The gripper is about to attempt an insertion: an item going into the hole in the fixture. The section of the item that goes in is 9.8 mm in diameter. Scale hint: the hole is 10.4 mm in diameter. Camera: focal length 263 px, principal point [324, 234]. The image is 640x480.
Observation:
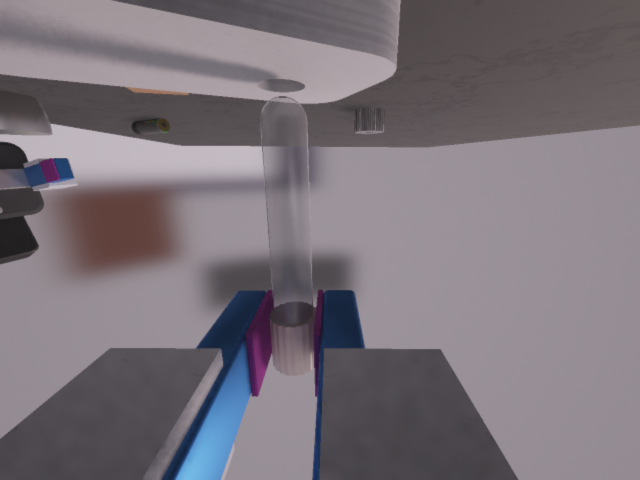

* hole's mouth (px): [281, 86]
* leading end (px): [282, 97]
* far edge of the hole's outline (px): [281, 92]
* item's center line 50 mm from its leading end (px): [293, 313]
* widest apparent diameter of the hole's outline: 49 px
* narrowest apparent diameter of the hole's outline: 13 px
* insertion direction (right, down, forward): [0.00, -0.96, -0.26]
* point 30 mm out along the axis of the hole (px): [286, 221]
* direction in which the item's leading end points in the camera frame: [-0.02, -0.97, -0.25]
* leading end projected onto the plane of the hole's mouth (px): [282, 80]
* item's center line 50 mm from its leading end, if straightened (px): [291, 312]

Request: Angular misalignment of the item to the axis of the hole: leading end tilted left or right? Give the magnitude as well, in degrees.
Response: left, 1°

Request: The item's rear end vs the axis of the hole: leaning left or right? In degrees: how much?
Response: right, 1°

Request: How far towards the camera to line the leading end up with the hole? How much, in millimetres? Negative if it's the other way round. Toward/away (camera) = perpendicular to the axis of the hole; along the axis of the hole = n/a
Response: -3.9

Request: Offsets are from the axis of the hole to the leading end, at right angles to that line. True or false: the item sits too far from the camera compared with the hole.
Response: False
